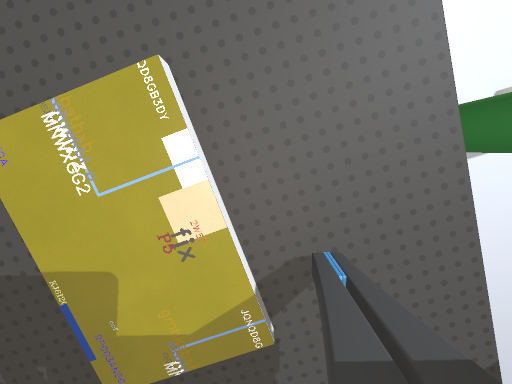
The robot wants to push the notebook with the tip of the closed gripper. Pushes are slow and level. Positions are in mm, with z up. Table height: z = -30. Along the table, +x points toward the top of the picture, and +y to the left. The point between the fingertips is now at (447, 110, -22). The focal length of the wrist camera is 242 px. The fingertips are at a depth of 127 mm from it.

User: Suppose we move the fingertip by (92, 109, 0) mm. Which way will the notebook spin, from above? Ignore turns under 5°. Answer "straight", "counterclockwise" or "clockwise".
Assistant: counterclockwise

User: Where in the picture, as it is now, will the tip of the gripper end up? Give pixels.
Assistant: (102, 76)
